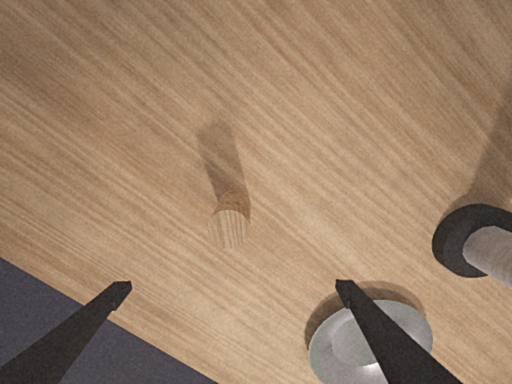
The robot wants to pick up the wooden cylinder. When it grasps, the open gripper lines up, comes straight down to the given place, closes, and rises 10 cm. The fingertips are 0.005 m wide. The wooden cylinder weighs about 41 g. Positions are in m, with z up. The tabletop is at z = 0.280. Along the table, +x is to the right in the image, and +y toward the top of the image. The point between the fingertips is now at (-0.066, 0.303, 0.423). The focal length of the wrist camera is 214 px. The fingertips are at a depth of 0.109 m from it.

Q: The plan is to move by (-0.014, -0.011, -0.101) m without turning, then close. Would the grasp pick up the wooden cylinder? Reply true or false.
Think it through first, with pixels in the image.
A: Open fingertips: (176, 222) and (282, 222)
Their height above the table: 0.041 m
Way in: clear.
The fingers overlap it by 0.024 m from their tips.
Width at the pads: 0.035 m
Once gripped, the pads press on it about 5° from head-on.
Weight: about 41 g
Center of mass: (232, 215), 0.004 m horizontally from the middle of where it's gripped
The pads can hold that.
Answer: true

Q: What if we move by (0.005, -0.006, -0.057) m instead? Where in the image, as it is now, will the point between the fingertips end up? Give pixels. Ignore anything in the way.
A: (247, 239)

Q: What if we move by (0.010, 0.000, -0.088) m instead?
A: (253, 217)

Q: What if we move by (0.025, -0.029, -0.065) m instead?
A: (271, 259)

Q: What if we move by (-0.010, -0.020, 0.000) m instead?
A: (216, 316)

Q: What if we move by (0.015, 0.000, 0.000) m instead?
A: (264, 283)

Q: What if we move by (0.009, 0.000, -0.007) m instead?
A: (251, 274)

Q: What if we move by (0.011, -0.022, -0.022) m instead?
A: (255, 290)

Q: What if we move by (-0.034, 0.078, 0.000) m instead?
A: (144, 123)
